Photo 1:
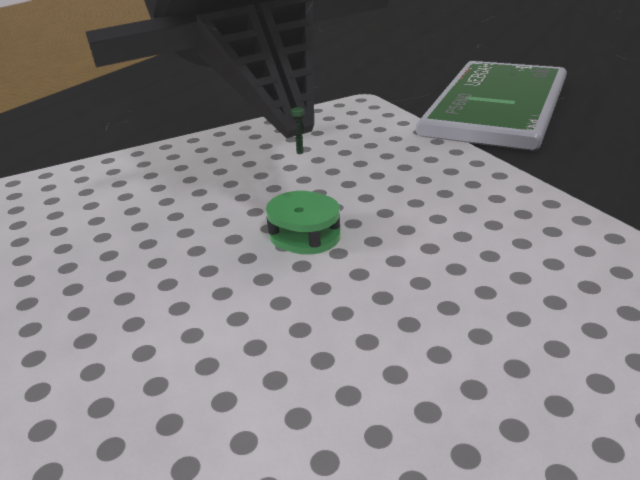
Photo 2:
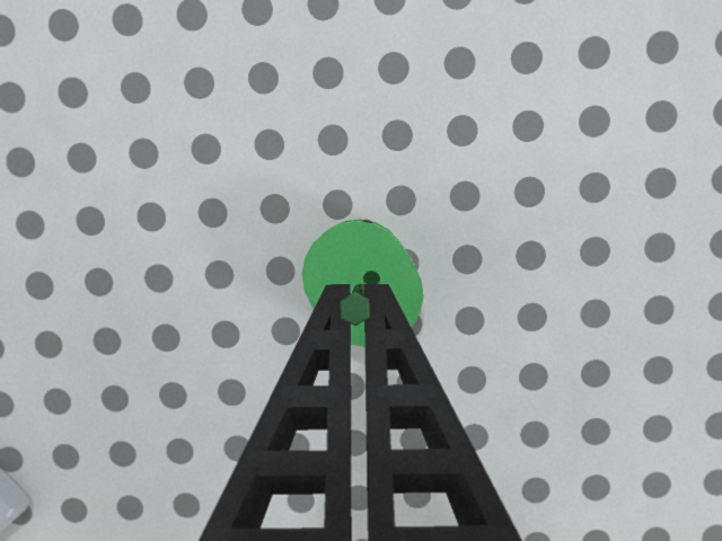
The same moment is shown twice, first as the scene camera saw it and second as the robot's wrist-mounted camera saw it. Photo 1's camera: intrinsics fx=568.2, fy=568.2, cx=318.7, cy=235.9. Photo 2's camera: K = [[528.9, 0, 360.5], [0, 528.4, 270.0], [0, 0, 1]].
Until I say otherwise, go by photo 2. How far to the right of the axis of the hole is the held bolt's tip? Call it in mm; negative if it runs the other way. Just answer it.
-1.8

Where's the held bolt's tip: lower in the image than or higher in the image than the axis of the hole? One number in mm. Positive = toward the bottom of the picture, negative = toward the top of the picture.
-2.0
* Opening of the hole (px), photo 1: [299, 209]
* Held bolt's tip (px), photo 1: [300, 153]
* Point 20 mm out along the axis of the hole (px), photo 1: [295, 167]
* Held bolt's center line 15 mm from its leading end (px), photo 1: [297, 116]
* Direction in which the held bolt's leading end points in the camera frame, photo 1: [0.04, 0.84, 0.54]
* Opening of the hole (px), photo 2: [371, 279]
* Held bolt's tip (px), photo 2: [360, 290]
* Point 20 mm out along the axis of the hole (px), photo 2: [370, 294]
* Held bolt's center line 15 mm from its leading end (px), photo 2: [355, 306]
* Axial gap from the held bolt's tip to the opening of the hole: 26.7 mm
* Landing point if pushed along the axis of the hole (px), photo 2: [364, 271]
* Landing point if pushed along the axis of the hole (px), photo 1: [304, 210]

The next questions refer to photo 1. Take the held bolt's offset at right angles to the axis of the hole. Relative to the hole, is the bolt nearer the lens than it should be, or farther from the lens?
Nearer
